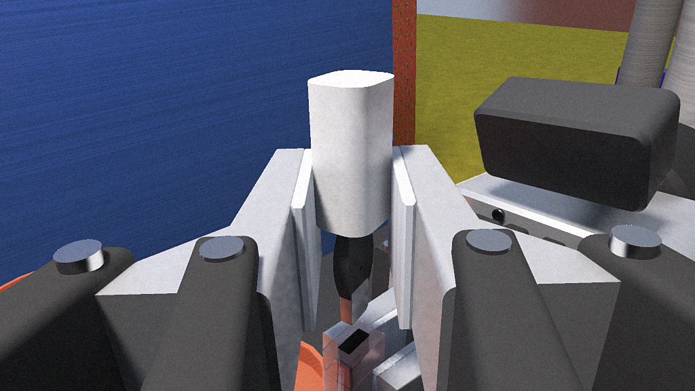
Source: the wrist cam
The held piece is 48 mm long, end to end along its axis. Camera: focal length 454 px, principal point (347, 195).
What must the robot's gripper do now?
Roll the held piece 8° clockwise, as seen from its back end. Then slide it straight in.

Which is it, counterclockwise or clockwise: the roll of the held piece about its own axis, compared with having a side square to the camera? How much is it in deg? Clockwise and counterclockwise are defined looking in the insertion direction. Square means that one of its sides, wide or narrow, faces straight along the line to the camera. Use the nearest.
clockwise, 31°

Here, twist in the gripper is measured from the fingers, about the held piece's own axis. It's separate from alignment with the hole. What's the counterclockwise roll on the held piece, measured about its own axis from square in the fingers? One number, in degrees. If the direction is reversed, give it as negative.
-32

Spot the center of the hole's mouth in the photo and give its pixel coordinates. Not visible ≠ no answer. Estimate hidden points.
(354, 341)

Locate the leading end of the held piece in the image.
(354, 315)

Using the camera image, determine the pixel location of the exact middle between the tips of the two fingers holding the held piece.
(353, 202)

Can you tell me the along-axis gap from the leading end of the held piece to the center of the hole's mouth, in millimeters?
7.2 mm

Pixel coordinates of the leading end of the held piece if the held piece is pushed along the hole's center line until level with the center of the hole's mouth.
(355, 341)
